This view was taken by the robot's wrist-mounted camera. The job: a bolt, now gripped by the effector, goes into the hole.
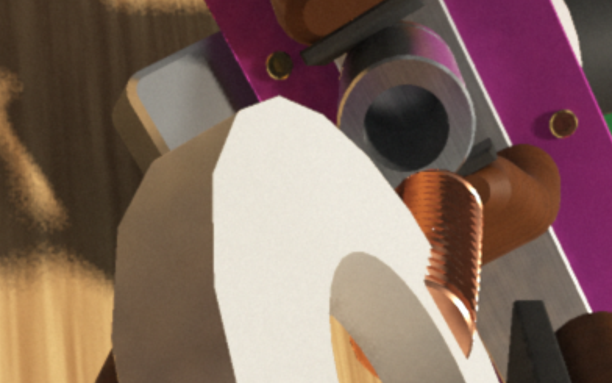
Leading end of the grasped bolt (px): (435,215)
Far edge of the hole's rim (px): (413,171)
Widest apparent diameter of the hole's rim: 88 px
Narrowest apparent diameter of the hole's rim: 85 px
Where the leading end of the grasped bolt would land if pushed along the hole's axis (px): (418,129)
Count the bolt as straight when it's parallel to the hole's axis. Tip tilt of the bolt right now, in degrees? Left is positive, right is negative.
-8°
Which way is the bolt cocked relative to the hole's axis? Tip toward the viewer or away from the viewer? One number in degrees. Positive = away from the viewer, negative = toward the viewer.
2
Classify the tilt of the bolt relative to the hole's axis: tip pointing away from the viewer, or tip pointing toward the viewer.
Away
